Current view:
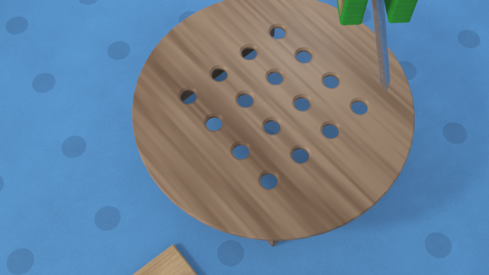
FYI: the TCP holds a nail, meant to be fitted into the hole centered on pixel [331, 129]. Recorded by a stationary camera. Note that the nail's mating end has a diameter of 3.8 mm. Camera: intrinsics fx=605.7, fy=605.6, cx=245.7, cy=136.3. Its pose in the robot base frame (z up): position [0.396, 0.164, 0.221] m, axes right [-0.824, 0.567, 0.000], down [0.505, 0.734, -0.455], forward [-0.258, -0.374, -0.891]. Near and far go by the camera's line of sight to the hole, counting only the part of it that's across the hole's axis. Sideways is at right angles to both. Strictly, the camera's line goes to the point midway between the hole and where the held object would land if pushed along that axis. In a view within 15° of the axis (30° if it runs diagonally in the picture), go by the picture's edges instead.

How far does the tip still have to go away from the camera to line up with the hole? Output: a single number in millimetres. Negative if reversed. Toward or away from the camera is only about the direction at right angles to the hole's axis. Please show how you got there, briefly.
Tip at (385, 91), hole at (331, 129)
Gap along the axis ≈ 11.1 mm
Pushed straight in, it lands at (379, 106)
Its miss has a component of 37.3 px further from the camera
Scale that way ≈ 2.31 px/mm
Offset = 37.3 / 2.31 = 16.1 mm
=> -16.1
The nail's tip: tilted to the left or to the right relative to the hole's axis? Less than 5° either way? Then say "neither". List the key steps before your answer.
Tip at (385, 91)
30 mm back along its center line: (380, 27)
If it were straight, that would be at (405, 41)
The difference has a component of 28.1 px to the left
At about 3.15 px/mm, that's 28.1 / 3.15 = 8.9 mm
Its top leans asin(8.9 / 30) = 17° that way, so its tip points to the right
=> right
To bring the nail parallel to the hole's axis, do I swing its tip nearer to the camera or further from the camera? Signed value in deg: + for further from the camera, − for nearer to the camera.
8
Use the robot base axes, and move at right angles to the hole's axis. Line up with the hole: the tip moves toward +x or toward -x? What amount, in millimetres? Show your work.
Move to the right ≈ -14.4 mm, along [-0.57, 0.82, 0.00]
Move further from the camera ≈ -16.1 mm, along [-0.82, -0.57, 0.00]
x: -14.4 × -0.57 + -16.1 × -0.82 = 21.4 mm
=> 21.4 mm +x
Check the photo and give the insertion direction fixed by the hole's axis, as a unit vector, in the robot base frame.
[0.00, 0.00, -1.00]
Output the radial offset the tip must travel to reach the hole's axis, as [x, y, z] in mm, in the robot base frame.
[21.5, -2.6, 0.0]
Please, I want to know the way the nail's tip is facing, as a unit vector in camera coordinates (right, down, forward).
[0.23, 0.64, 0.74]
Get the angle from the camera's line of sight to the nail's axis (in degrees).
44
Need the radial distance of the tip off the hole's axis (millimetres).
21.6
